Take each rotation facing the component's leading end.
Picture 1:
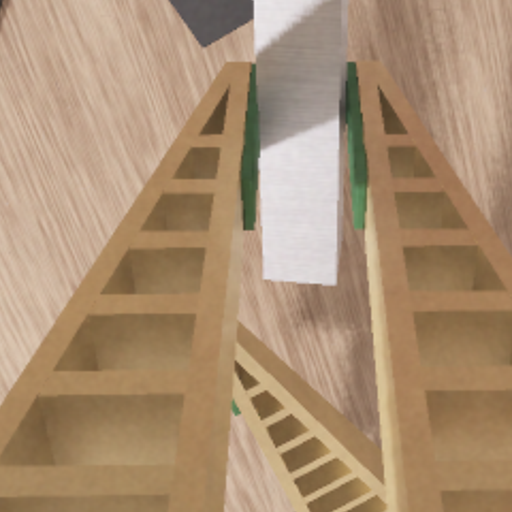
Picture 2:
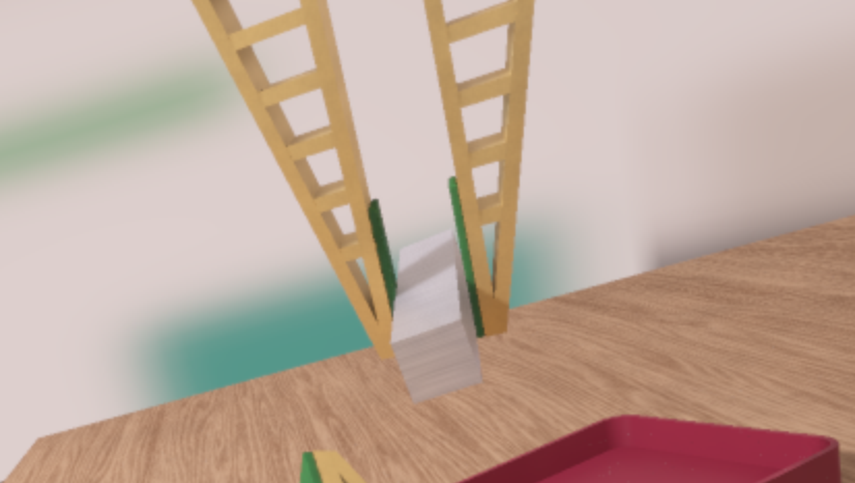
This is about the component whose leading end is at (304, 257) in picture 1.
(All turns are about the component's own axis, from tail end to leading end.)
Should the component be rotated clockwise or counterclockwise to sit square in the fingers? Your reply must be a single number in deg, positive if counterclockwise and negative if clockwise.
-7

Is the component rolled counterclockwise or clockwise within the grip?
Counterclockwise
